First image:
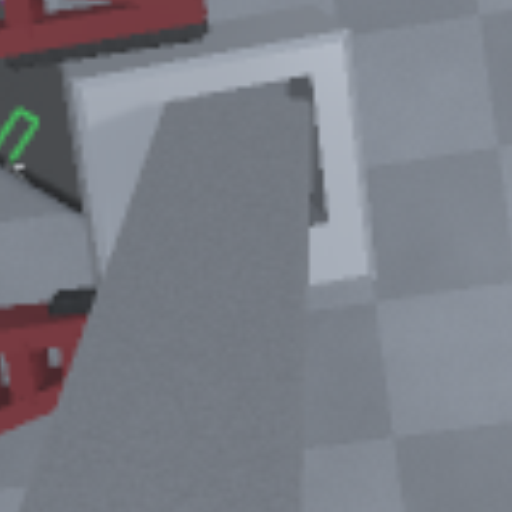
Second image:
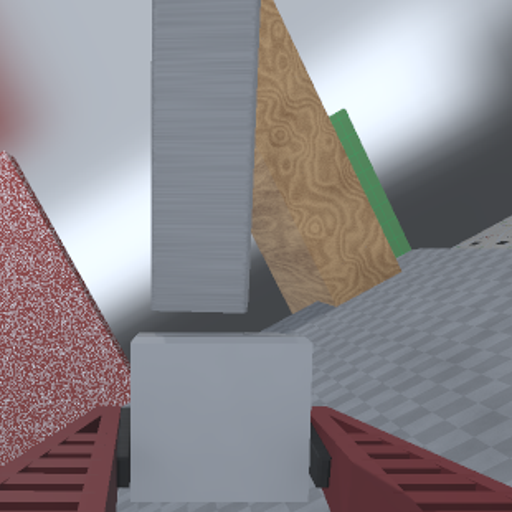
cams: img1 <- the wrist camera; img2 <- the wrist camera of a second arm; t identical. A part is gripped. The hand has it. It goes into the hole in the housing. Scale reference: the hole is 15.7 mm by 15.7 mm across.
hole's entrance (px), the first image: (245, 163)
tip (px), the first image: (235, 172)
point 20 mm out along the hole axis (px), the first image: (273, 199)
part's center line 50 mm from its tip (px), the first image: (214, 299)
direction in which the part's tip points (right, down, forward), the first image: [0.18, -0.39, 0.90]
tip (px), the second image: (201, 304)
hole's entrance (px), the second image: (201, 333)
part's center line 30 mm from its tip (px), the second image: (206, 108)
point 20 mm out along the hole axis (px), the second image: (202, 211)
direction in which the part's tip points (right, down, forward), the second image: [0.00, 0.96, 0.29]
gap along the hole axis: 5 mm
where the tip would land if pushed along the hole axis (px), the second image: (201, 334)
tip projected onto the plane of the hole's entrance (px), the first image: (229, 164)

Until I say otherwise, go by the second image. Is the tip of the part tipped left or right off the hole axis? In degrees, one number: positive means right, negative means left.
-1

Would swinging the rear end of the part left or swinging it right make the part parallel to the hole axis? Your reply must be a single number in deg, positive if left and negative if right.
1

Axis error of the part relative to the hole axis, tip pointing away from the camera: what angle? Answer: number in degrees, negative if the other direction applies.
9

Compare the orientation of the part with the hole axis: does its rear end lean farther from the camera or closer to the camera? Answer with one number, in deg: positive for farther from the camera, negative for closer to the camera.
-9

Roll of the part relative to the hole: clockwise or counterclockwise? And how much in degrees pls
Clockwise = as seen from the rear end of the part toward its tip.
clockwise, 9°

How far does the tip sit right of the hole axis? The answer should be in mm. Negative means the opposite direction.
0

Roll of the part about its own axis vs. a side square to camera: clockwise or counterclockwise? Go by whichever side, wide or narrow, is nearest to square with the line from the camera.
clockwise

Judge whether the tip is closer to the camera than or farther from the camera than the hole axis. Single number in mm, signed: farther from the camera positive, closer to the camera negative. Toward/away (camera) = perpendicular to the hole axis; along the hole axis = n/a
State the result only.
-2

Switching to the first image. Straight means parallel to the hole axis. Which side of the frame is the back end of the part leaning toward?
Left

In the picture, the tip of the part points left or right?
right
